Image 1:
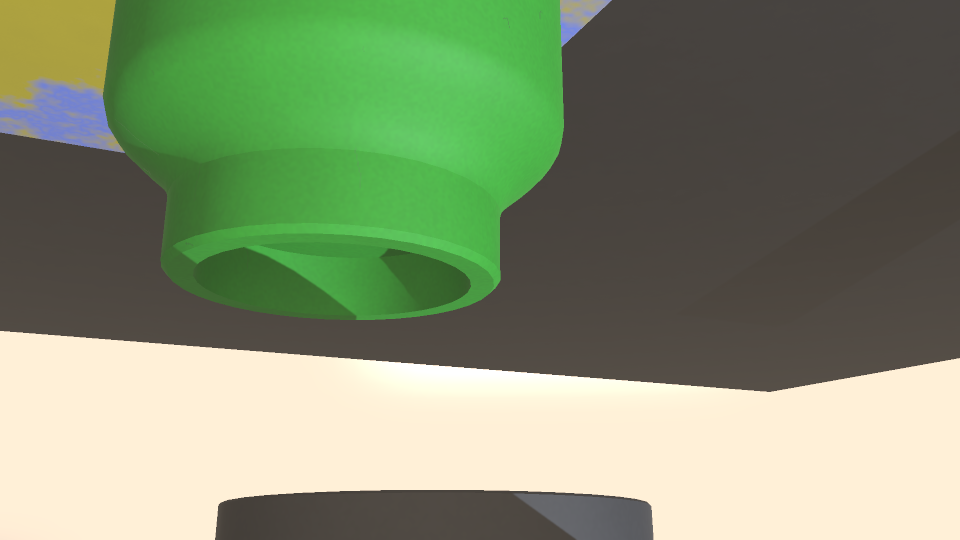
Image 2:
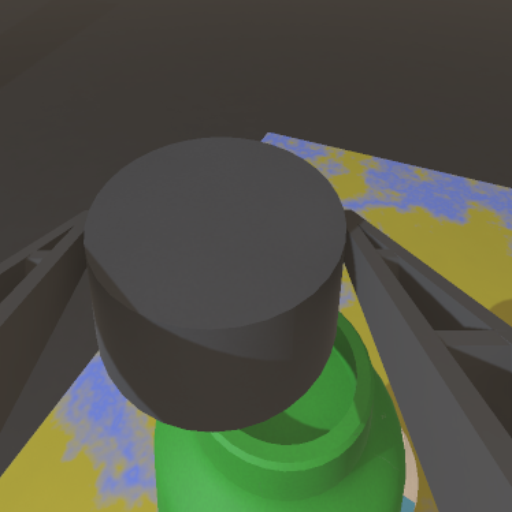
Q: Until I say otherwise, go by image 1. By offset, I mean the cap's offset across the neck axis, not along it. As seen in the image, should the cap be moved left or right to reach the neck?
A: Left
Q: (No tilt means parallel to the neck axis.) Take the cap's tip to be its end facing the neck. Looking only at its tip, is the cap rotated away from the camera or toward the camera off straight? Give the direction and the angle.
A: Away from the camera, 2.7°
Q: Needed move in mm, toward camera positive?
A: -12.7 mm
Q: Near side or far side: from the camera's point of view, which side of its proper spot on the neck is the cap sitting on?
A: Near side
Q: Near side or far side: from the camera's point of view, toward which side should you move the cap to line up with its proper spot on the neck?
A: Far side
